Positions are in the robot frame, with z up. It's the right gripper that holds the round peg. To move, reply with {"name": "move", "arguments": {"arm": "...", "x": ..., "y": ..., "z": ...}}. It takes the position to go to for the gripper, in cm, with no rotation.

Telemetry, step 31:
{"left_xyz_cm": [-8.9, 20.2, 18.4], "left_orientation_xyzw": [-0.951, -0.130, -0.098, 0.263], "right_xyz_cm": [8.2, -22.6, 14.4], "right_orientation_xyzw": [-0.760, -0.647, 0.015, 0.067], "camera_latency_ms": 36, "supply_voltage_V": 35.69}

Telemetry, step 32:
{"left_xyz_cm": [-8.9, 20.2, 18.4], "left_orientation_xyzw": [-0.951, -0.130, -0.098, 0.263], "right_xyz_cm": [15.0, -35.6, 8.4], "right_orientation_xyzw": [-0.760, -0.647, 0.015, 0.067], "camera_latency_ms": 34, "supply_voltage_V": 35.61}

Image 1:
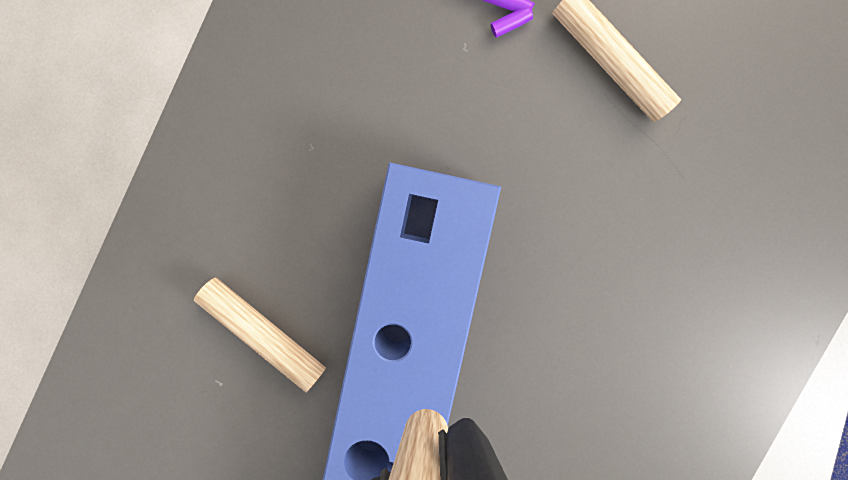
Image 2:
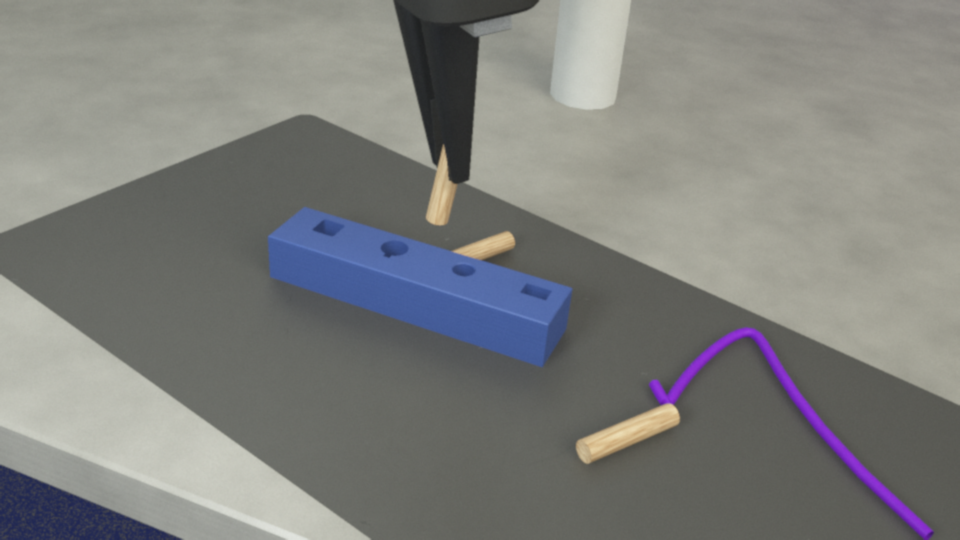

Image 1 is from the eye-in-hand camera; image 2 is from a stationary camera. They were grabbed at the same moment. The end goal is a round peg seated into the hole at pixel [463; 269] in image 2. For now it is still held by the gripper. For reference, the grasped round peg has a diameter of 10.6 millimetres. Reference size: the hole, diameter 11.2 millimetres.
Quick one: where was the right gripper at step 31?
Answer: [8.2, -22.6, 14.4]
